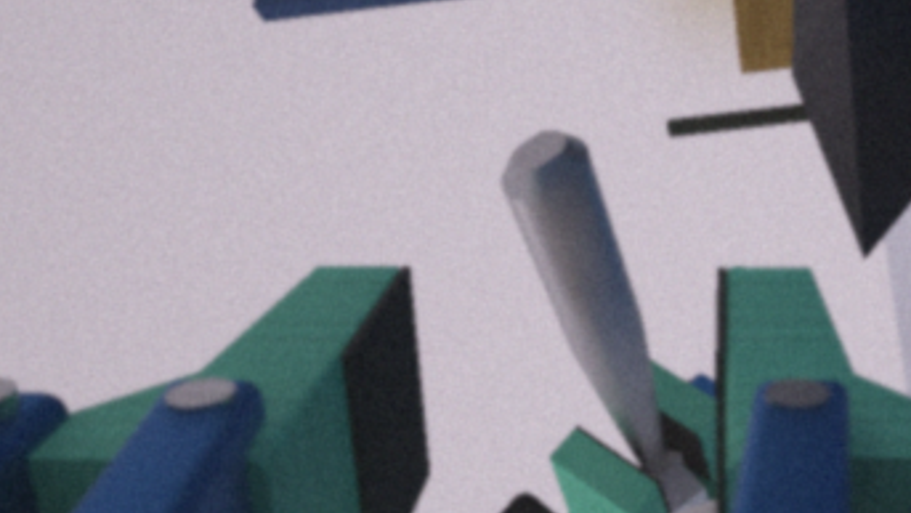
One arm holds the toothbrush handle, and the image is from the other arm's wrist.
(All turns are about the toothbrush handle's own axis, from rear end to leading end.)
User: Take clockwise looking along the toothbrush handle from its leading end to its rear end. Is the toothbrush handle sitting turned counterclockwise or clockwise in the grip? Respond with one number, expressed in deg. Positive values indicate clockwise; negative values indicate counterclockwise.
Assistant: 12

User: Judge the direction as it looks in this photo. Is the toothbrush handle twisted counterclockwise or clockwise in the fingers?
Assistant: Clockwise

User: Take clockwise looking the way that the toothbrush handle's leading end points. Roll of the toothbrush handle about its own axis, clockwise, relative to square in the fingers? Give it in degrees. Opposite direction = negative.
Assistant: -12
